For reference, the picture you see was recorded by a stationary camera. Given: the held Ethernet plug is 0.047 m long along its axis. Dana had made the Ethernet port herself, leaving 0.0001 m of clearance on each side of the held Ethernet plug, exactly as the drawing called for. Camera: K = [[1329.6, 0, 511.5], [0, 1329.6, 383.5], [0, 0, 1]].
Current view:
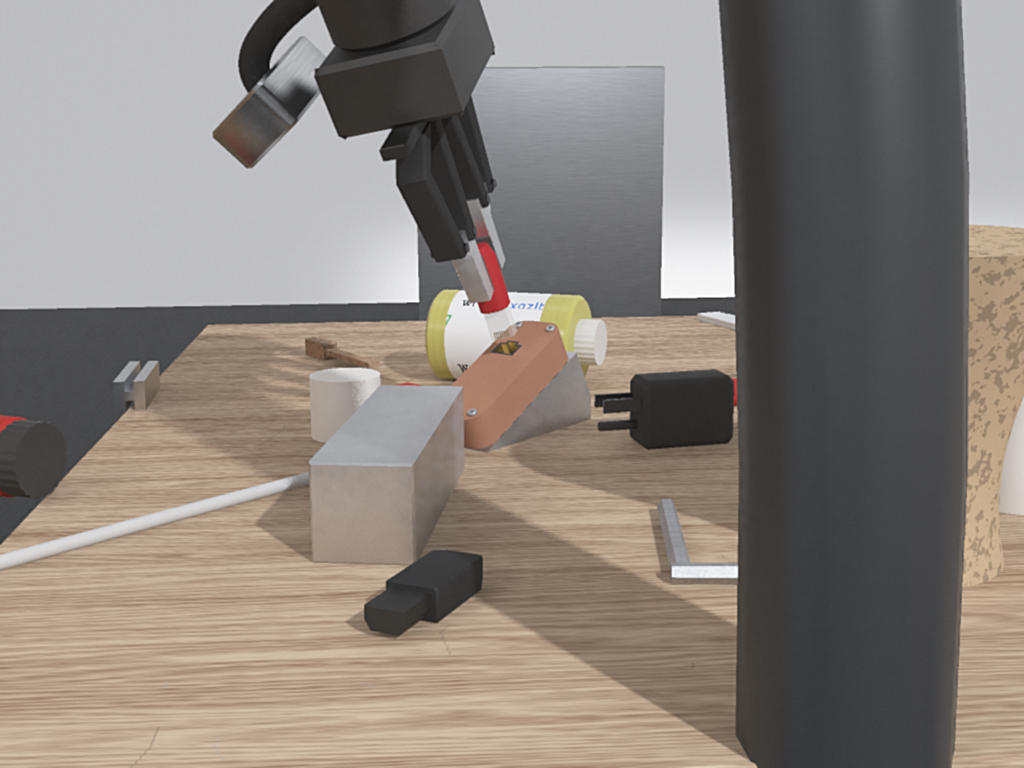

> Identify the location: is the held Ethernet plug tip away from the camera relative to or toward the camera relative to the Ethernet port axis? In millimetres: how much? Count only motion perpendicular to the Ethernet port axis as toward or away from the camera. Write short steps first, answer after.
Tip at x=504, y=336, Ethernet port at x=506, y=348
Gap along the axis ≈ 11.0 mm
Pushed straight in, it lands at x=511, y=354
Its miss has a component of 6.9 px toward the camera
Scale that way ≈ 1.05 px/mm
Offset = 6.9 / 1.05 = 6.6 mm
=> 6.6 mm toward
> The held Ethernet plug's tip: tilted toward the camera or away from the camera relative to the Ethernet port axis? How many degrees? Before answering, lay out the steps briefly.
If it were straight, the held Ethernet plug would be seen about 60° from end-on
It's seen about 72° from end-on
Its tail end leans 72 - 60 = 12° away from the camera, so its tip points toward the camera
=> 12° toward
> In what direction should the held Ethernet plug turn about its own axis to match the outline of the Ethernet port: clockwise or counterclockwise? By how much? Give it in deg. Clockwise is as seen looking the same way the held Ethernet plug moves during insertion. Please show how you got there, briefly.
Across its tip, its midline runs from x=493, y=338 to x=515, y=334
Matched to the Ethernet port, that would run from x=496, y=336 to x=513, y=336
So it's rolled about 24° counterclockwise
=> 24° clockwise
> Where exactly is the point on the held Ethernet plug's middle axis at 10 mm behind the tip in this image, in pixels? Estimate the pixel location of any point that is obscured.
x=498, y=317
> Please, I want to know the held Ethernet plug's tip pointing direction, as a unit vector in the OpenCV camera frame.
[0.29, 0.89, 0.34]
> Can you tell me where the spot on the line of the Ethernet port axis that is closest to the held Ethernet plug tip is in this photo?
x=499, y=330
